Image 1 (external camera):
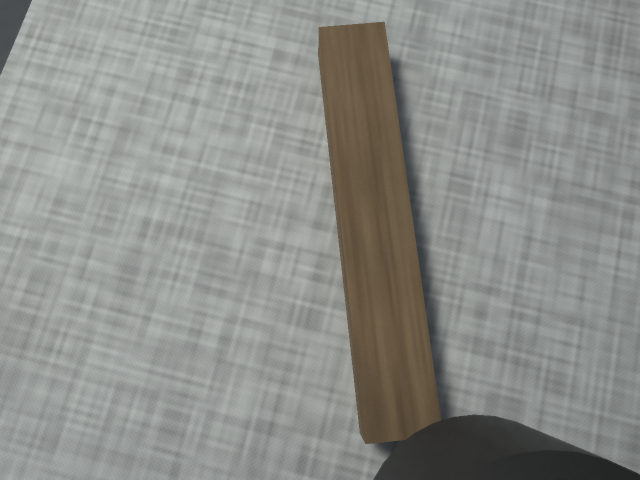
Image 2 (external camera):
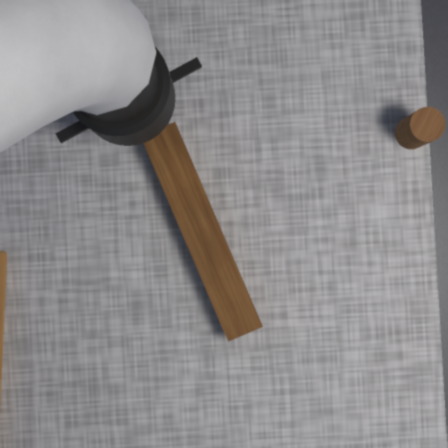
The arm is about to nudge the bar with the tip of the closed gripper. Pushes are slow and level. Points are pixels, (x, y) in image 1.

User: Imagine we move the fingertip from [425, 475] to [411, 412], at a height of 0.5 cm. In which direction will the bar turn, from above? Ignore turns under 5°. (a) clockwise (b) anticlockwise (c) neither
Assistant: c
